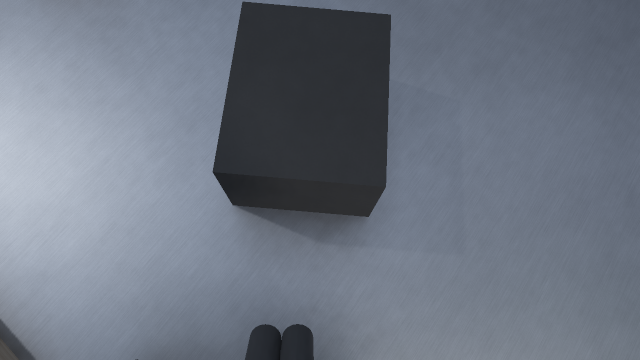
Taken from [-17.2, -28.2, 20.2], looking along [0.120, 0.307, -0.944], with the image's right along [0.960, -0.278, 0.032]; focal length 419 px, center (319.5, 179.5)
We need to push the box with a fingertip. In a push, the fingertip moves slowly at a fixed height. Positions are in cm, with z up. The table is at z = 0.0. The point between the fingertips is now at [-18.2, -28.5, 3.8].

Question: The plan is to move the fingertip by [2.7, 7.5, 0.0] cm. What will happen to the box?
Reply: It slides along with almost no turn.

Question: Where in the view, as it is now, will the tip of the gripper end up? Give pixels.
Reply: [300, 141]

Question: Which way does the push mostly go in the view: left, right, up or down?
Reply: up

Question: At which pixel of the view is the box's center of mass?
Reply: [308, 114]

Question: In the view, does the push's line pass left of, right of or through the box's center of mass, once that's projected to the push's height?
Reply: Through it
